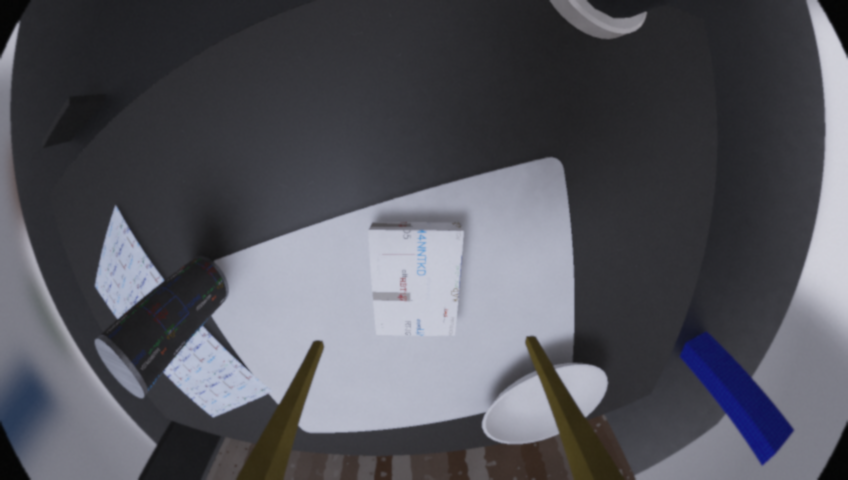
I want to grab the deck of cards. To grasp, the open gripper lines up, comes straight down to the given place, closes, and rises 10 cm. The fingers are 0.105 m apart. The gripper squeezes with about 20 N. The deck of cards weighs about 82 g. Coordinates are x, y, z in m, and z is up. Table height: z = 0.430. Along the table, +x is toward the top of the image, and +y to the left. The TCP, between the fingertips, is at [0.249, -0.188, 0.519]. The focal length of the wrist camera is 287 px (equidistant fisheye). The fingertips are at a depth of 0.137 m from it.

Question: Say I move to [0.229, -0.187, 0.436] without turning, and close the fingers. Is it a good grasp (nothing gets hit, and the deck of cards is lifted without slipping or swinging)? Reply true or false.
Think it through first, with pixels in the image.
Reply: Open fingertips: [355, 293] and [487, 290]
Their height above the table: 0.006 m
Way in: clear.
The fingers overlap it by 0.012 m from their tips.
Width at the pads: 0.063 m
Once gripped, the pads press on it head-on.
Weight: about 82 g
Center of mass: [415, 282], 0.011 m horizontally from the middle of where it's gripped
The pads can hold that.
Answer: true

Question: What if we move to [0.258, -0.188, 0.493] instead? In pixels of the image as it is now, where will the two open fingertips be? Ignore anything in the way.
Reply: [332, 302] and [515, 298]

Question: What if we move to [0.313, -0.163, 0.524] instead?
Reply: [245, 231] and [497, 225]

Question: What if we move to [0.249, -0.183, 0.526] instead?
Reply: [310, 352] and [520, 349]

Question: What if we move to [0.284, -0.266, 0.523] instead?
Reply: [483, 291] and [659, 276]
